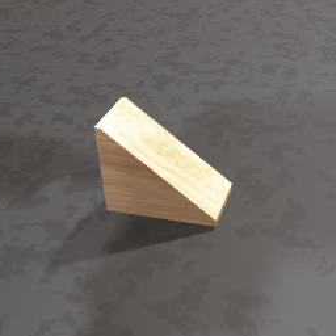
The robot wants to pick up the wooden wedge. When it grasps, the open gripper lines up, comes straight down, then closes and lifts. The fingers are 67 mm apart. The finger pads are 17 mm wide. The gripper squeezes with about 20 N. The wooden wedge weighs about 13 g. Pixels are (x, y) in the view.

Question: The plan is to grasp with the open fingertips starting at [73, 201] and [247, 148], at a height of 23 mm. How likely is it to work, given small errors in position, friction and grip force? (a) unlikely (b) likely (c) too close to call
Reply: a
